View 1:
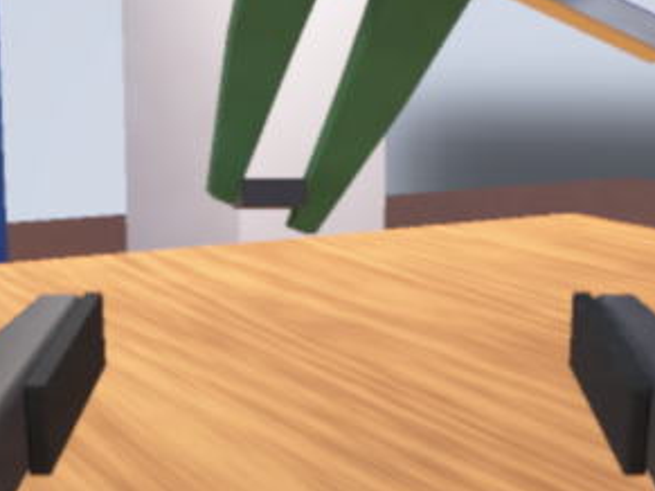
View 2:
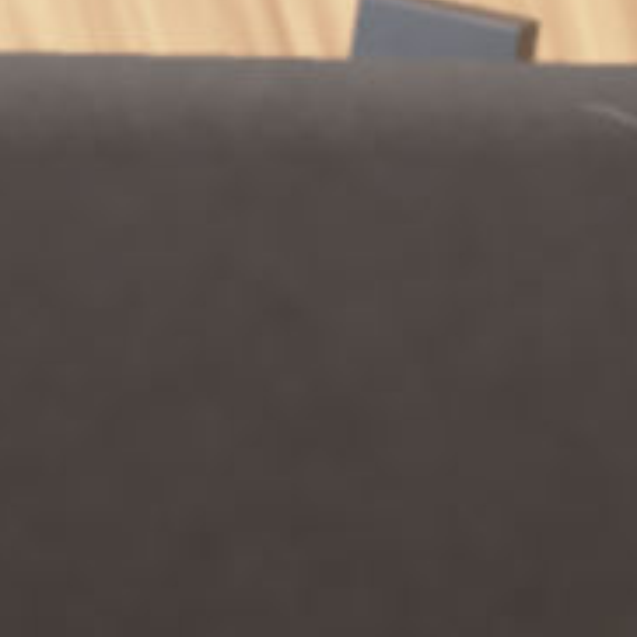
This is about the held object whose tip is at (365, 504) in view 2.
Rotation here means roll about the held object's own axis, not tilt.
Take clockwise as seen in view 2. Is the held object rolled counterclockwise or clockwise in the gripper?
clockwise
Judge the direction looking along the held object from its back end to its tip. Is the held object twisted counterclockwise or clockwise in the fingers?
clockwise
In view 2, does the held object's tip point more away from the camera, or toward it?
away
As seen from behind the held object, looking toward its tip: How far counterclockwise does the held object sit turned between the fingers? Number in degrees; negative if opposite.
-21.7
